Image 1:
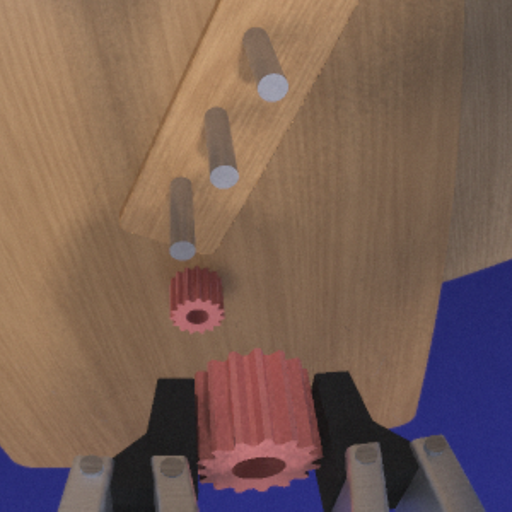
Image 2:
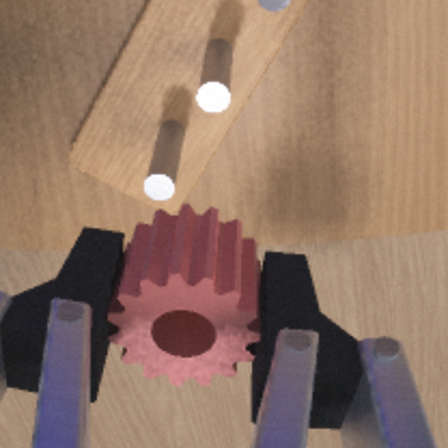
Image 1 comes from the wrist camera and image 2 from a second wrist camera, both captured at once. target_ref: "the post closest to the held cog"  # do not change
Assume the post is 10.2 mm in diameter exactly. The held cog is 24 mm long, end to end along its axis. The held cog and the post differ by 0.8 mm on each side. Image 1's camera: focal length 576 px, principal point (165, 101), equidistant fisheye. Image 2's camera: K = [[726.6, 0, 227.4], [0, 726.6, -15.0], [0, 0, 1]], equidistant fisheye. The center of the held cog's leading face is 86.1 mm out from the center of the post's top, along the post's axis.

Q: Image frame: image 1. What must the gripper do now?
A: It's lined up and straight, so slide it straight on.
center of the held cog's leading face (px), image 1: (250, 382)
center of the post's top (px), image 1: (224, 177)
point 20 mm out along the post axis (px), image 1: (229, 212)
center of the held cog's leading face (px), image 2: (192, 260)
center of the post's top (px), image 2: (213, 97)
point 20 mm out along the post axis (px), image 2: (210, 124)
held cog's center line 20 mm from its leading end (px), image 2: (185, 321)
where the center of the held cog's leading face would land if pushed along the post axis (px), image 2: (213, 97)
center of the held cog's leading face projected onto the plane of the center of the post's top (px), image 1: (224, 177)
